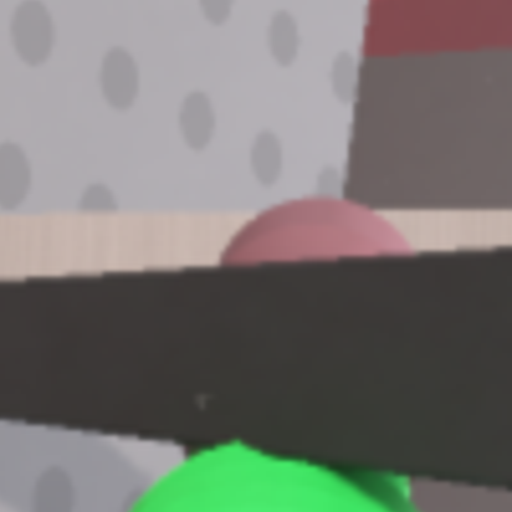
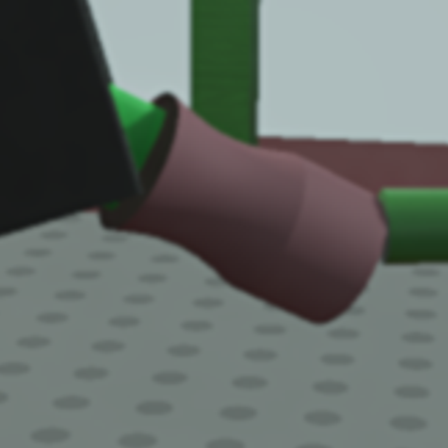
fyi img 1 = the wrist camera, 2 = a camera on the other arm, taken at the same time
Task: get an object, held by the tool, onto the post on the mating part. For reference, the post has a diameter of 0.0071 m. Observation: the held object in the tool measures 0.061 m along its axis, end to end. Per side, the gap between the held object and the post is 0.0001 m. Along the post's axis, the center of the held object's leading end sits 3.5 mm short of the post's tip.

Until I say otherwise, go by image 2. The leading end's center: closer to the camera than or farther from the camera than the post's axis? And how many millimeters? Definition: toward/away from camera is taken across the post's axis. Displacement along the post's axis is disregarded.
farther, 1.7 mm
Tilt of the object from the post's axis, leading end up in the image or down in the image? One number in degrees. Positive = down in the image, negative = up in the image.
24
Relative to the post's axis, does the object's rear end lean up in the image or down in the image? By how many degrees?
up, 24 degrees
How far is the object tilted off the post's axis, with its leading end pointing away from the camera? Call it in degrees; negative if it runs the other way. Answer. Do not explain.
22
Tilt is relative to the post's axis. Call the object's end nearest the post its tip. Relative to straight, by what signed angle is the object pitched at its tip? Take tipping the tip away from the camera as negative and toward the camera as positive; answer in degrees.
-22°
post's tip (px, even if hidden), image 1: (392, 317)
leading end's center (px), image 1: (318, 302)
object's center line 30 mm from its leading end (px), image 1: (298, 447)
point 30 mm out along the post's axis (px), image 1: (101, 325)
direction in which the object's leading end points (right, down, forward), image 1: [0.13, -0.19, 0.97]
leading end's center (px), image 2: (343, 259)
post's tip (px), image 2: (383, 227)
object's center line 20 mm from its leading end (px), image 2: (164, 173)
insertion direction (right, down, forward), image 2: [0.99, -0.01, 0.12]
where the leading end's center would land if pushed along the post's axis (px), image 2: (380, 258)
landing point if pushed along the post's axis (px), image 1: (347, 302)
